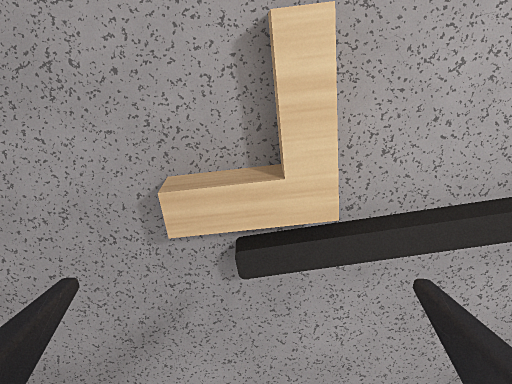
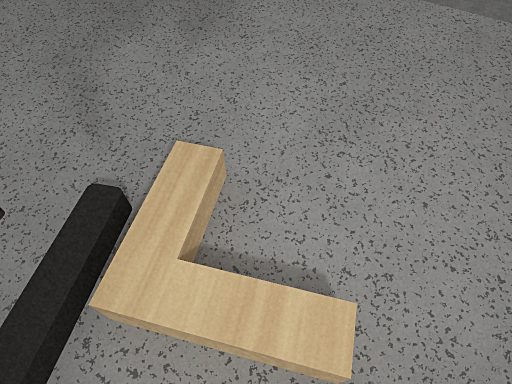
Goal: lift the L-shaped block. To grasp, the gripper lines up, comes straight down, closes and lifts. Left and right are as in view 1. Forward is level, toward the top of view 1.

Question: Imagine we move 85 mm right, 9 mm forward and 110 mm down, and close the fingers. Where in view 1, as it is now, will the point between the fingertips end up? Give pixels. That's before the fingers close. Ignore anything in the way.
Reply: (392, 150)

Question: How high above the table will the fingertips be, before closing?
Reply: 11 mm

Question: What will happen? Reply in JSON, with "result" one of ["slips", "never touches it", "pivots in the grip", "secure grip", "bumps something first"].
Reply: {"result": "bumps something first"}
